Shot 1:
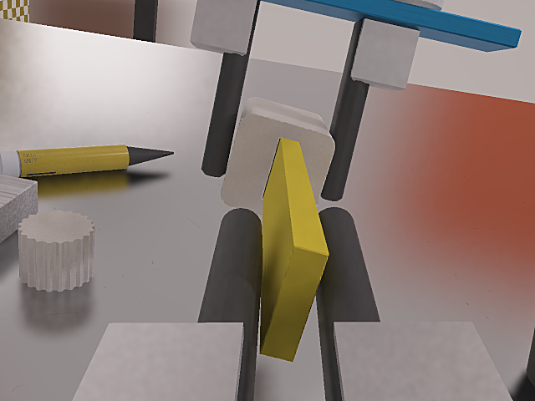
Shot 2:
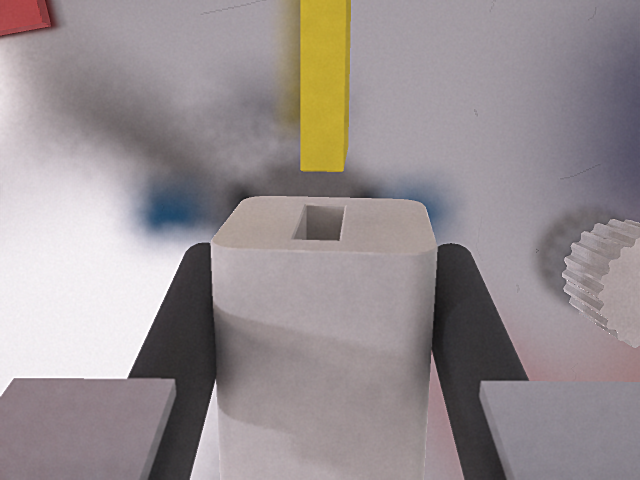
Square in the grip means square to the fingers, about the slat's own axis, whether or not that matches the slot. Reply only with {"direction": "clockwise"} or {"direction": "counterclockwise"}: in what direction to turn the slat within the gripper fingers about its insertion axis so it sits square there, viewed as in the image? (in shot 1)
{"direction": "counterclockwise"}
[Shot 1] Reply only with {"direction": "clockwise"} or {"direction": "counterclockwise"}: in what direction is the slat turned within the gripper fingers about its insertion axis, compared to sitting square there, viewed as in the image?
{"direction": "clockwise"}
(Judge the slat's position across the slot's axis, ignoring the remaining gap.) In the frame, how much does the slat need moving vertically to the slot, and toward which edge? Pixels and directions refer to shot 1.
2.9 mm, toward the bottom edge
